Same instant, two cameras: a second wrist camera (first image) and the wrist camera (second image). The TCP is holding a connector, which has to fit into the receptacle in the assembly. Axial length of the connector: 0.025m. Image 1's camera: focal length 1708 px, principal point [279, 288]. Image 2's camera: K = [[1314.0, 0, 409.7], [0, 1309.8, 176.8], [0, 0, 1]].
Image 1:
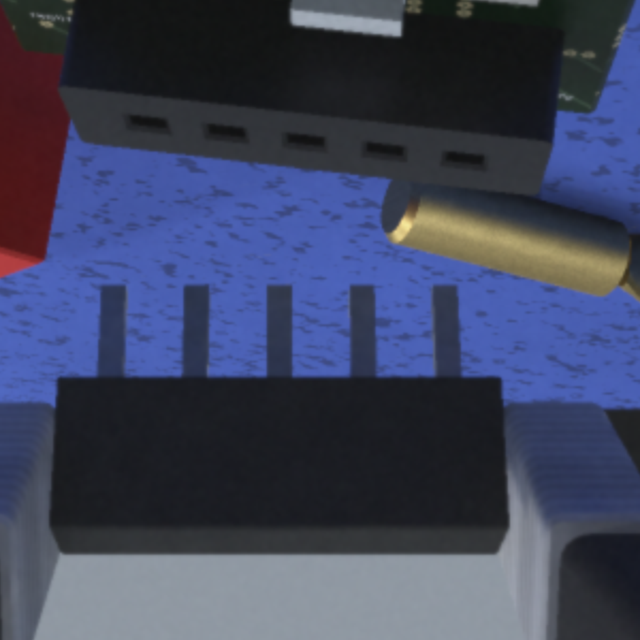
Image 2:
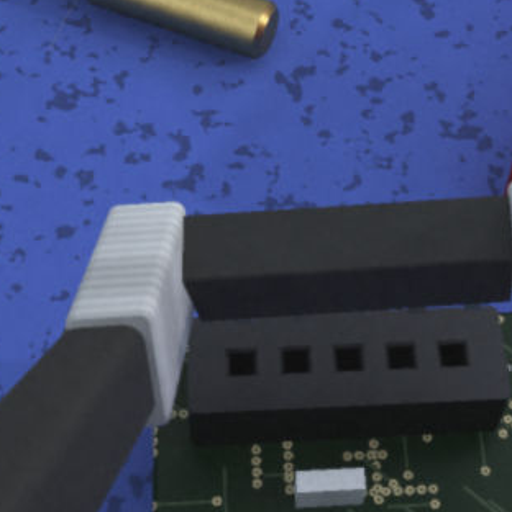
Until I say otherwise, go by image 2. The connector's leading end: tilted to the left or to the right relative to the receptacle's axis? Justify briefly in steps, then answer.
Leading end at [359, 309]
20 mm back along its center line: [350, 253]
If it were straight, that would be at [370, 232]
The difference has a component of 17.3 px to the left
At about 7.81 px/mm, that's 17.3 / 7.81 = 2.2 mm
Its tail end leans asin(2.2 / 20) = 6° that way, so its leading end points to the right
Answer: Right

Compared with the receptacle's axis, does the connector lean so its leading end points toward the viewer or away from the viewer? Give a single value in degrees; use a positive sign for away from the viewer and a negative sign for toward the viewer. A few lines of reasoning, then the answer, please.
If it were straight, the connector would be seen about 30° from end-on
It's seen about 21° from end-on
Its tail end leans 30 - 21 = 9° toward the viewer, so its leading end points away from the viewer
Answer: +9

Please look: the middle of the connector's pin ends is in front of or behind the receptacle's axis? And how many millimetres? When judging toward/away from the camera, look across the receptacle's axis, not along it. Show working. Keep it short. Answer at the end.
Image 2: leading end at [359, 309], receptacle at [348, 357]
Image 1: leading end at [279, 289], receptacle at [304, 142]
Let g be the gap along the axis, d the offset away from image 2's camera, and s the offset to the right in image 2
s ≈ 0.5 mm
In image 2 it looks 6.9 mm out along the axis: 0.47 g + 0.88 d = 6.9
In image 1 it looks 14.4 mm out along the axis: 0.94 g + 0.34 d - 0.04 s = 14.4
Solving: g = 15.5 mm, d = -0.4 mm
Answer: In front, 0.4 mm

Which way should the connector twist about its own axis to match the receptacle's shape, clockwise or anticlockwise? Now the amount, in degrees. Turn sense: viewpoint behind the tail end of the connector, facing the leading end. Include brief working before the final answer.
Across its leading end, its midline runs from [237, 317] to [480, 301]
Matched to the receptacle, that would run from [237, 321] to [480, 297]
So it's rolled about 2° clockwise
Answer: Anticlockwise, 2°
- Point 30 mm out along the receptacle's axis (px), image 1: [262, 437]
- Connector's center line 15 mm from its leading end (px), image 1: [279, 436]
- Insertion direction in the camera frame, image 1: [0.14, -0.96, 0.26]
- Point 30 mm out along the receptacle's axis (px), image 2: [364, 251]
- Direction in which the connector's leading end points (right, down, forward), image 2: [0.02, 0.45, 0.89]
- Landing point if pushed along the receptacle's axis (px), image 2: [351, 360]
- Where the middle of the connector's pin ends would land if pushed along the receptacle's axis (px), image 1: [300, 140]
